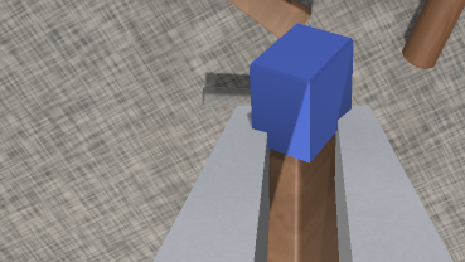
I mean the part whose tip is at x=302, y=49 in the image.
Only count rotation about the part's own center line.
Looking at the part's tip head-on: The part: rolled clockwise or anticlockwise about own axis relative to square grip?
clockwise
